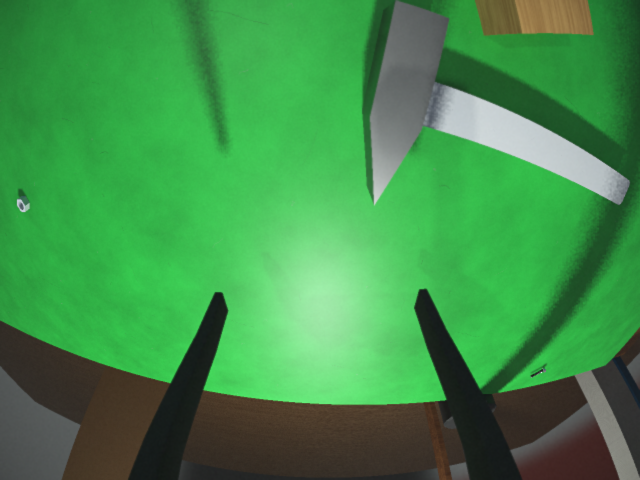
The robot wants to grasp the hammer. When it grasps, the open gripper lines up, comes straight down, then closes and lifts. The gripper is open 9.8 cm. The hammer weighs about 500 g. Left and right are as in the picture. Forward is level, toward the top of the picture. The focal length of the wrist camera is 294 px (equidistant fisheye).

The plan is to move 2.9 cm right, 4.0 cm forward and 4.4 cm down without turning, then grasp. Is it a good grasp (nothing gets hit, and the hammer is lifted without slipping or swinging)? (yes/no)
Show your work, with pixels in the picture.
Open fingertips: (283, 192) and (453, 192)
Their height above the table: 1.7 cm
Way in: clear.
The fingers overlap it by 0.9 cm from their tips.
Width at the pads: 0.6 cm
Once gripped, the pads press on it about 15° from head-on.
Weight: about 500 g
Center of mass: (422, 95), 5.7 cm horizontally from the middle of where it's gripped
That's more twist than the pads can resist.
Answer: no

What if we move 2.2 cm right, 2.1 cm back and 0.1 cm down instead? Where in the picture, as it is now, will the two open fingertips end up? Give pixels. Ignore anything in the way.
(272, 328) and (443, 321)

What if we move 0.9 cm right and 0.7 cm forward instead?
(240, 292) and (436, 287)

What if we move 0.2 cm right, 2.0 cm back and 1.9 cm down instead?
(242, 303) and (404, 300)

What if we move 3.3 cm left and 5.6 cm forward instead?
(136, 207) and (362, 198)

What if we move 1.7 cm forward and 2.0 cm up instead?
(207, 306) and (435, 302)

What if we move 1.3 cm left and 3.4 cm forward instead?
(185, 247) and (404, 244)
